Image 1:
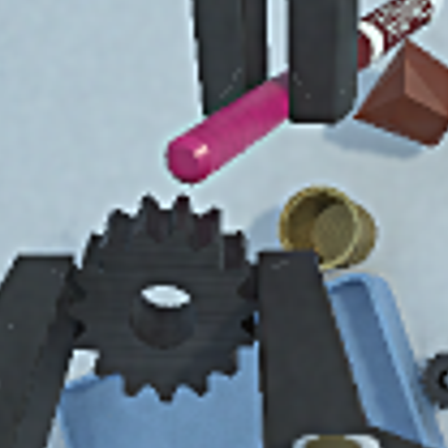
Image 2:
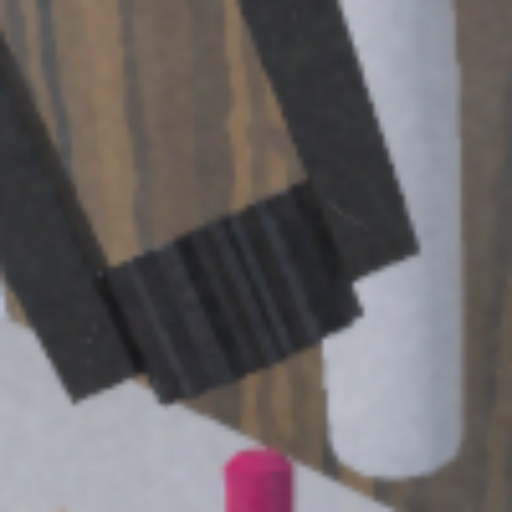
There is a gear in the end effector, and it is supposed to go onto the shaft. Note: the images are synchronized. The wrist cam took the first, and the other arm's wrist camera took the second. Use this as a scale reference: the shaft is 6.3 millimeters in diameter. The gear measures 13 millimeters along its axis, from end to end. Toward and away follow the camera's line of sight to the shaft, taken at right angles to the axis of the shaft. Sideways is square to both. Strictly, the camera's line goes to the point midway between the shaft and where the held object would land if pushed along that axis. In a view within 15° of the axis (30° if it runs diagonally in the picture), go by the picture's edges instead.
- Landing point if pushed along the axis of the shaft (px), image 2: (264, 428)
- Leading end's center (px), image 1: (168, 276)
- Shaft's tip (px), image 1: (184, 162)
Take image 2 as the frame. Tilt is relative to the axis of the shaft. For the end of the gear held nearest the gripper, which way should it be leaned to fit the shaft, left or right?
right
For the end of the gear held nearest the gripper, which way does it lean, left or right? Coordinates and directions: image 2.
left
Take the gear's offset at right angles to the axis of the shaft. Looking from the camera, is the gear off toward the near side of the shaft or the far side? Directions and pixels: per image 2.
Far side
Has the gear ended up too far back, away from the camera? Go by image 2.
Yes
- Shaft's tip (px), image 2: (257, 452)
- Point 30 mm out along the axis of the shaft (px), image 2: (242, 78)
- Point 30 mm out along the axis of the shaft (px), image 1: (64, 243)
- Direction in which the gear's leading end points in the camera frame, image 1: [0.00, -0.37, 0.93]
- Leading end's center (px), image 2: (261, 358)
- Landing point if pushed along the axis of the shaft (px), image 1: (190, 258)
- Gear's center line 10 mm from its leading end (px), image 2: (217, 255)
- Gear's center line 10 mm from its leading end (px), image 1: (164, 308)
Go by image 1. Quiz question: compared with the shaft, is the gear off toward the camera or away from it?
Away from it
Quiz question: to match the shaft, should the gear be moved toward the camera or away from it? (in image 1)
Toward it
